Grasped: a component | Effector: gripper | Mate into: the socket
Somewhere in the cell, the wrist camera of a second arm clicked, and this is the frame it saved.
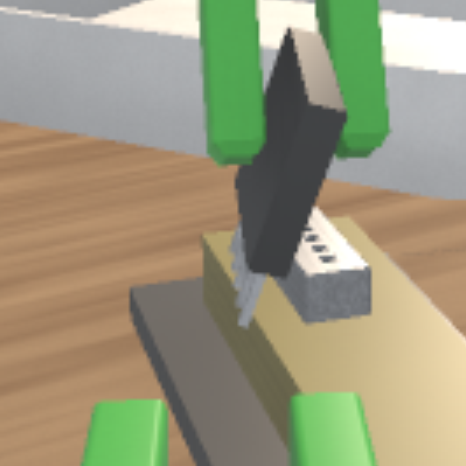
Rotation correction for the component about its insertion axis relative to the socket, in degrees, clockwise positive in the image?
-8

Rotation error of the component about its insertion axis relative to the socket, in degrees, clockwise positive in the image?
+8

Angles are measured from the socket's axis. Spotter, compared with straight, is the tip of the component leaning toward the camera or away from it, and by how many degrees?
Away from the camera, 10°

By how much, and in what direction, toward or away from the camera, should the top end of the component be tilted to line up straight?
10° away from the camera

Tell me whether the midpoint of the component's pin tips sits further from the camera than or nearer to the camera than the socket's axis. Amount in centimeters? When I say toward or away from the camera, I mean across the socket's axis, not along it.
1.9 cm nearer

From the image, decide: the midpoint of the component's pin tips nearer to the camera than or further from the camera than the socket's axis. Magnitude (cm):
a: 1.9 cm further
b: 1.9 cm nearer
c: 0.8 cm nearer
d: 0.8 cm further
b

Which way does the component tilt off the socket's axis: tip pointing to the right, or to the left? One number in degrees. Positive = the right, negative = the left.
-18

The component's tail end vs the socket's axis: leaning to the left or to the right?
right

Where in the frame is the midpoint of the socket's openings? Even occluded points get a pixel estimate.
(311, 238)

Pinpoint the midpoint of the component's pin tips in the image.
(238, 286)

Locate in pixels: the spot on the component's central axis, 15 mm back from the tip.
(277, 177)

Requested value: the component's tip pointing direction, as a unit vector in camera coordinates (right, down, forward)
[-0.33, 0.85, 0.40]

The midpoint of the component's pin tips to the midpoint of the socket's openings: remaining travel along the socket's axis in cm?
0.2 cm

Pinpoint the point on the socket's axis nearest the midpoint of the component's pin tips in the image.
(311, 225)

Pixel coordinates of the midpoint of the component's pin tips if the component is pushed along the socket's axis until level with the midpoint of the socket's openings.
(238, 301)

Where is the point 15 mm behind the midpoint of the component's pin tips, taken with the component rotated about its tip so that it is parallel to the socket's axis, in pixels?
(235, 163)
